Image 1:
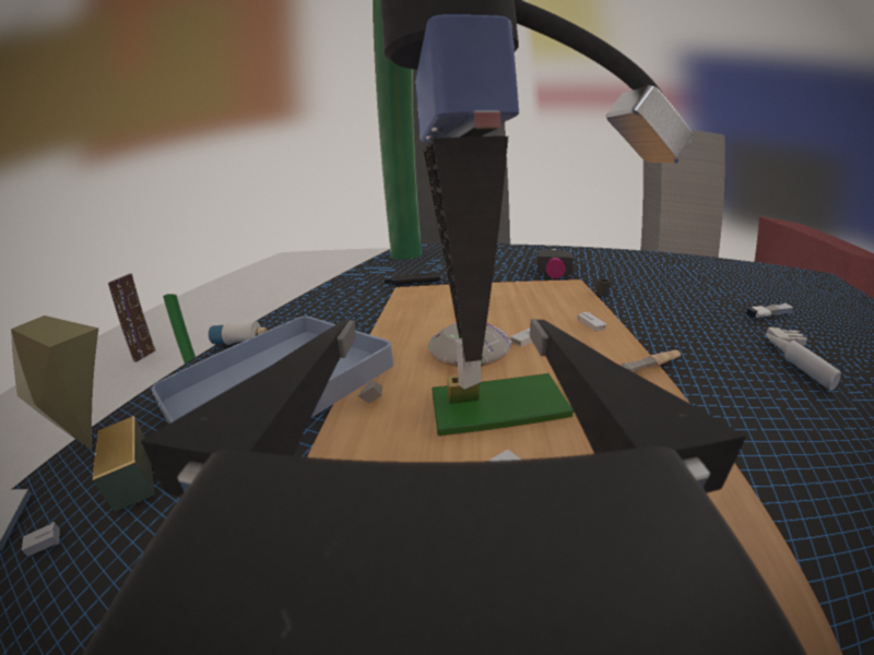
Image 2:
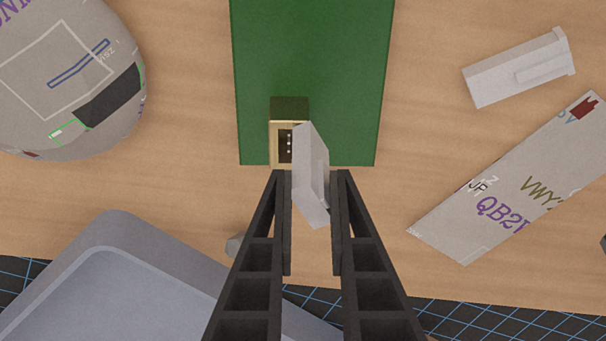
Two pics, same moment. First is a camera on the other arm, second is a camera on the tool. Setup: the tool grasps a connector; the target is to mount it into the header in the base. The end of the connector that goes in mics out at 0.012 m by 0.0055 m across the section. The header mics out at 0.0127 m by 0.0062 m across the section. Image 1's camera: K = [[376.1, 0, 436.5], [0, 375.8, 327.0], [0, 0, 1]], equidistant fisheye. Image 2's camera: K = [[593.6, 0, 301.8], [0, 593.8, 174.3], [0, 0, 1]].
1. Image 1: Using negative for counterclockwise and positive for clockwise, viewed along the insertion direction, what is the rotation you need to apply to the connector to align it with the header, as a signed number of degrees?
+28°

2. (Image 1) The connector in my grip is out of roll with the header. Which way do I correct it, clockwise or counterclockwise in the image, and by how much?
Clockwise, by 28°.

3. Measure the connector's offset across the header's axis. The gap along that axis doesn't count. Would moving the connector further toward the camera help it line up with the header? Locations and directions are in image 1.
No

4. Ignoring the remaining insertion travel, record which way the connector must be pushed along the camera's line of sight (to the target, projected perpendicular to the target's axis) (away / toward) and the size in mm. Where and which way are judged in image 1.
Away, 6 mm

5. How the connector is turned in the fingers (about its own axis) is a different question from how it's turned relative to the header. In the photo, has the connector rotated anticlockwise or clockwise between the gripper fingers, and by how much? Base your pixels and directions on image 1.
It has rotated 27° anticlockwise between the fingers.

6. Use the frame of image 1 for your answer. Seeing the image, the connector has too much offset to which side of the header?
The right

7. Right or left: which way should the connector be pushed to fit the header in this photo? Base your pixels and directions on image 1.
It should be pushed to the left.

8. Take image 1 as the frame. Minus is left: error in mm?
4 mm
